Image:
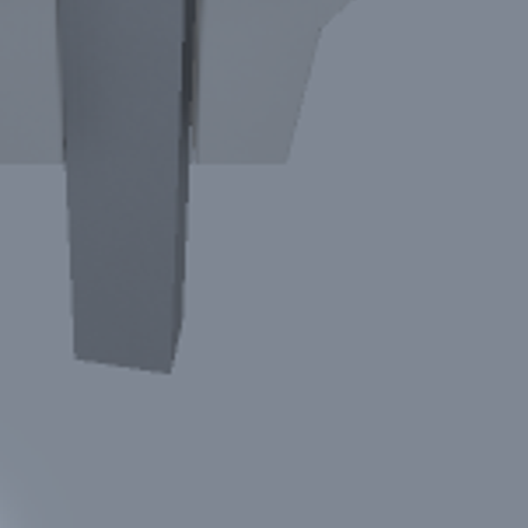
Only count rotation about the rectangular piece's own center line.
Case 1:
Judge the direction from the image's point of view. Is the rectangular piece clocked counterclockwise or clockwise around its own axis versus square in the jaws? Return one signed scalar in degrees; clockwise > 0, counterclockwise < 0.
12
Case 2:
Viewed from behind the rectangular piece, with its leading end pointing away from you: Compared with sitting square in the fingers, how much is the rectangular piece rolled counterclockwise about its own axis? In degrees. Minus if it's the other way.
-12
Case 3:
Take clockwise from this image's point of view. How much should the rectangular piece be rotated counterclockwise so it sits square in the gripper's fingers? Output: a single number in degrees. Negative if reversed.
12
